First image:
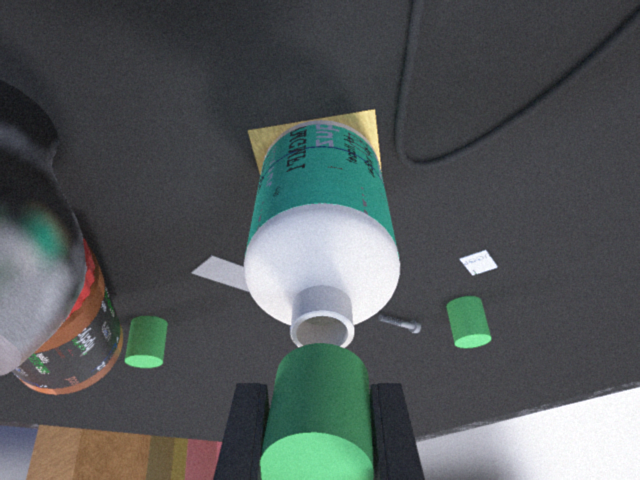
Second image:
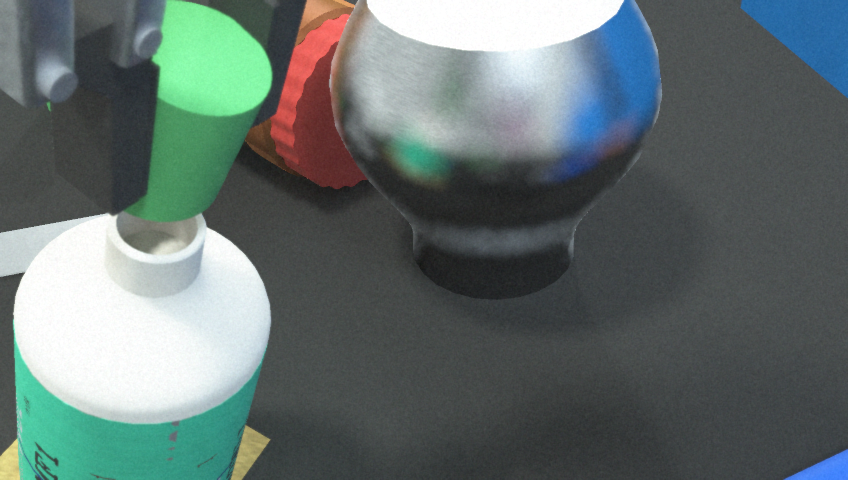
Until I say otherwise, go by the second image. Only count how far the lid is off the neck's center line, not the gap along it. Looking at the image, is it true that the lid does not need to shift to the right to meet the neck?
No
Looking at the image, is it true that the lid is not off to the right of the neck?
Yes
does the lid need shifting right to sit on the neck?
yes
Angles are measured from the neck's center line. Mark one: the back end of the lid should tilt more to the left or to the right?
left
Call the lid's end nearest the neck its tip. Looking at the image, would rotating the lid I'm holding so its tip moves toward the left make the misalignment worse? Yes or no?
Yes
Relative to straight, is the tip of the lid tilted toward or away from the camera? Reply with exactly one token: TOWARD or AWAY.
AWAY
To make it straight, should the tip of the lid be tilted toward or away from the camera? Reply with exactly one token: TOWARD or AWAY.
TOWARD
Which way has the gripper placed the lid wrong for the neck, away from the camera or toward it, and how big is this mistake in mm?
Away from the camera, 1.7 mm.
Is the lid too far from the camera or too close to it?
Too far from the camera, by 1.7 mm.
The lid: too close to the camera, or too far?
Too far
